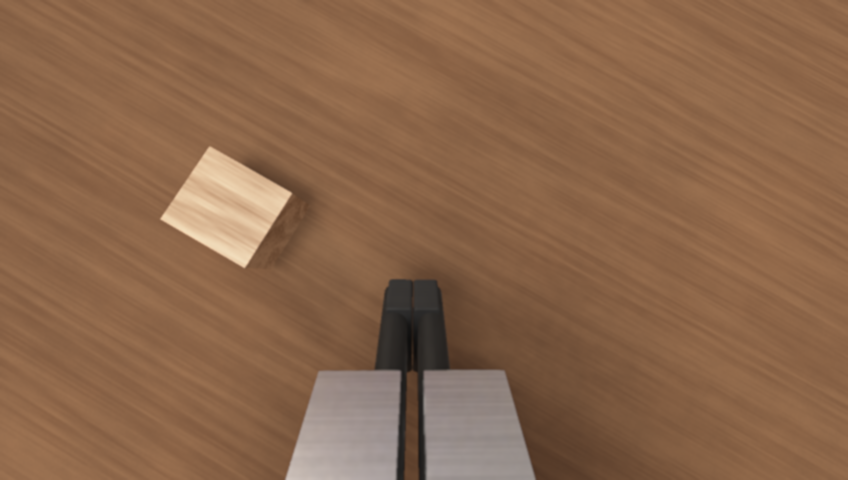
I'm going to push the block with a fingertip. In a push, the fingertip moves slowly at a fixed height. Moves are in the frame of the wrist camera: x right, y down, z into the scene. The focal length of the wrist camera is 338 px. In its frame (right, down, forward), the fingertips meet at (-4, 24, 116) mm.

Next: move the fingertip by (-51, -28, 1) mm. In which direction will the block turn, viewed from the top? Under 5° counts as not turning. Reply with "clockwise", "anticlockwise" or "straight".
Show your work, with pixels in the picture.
The push goes from (412, 310) to (267, 228).
In the picture, it goes mostly left.
The center of mass is at (242, 211). Projected to the push's height, it's at (235, 209).
The push's line passes through the center of mass.
Pushing left, through the center of mass, slides it with almost no turn.
Answer: straight
